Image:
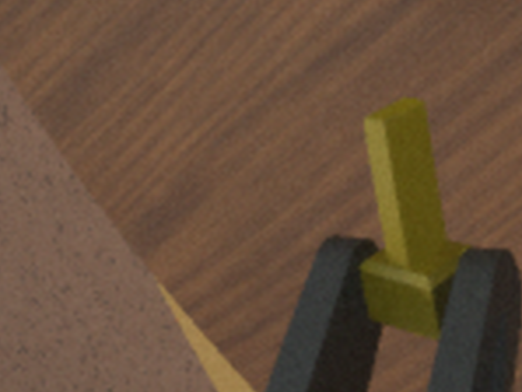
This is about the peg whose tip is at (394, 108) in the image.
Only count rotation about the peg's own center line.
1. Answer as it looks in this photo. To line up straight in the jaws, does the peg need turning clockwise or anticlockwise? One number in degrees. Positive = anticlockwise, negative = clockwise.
18
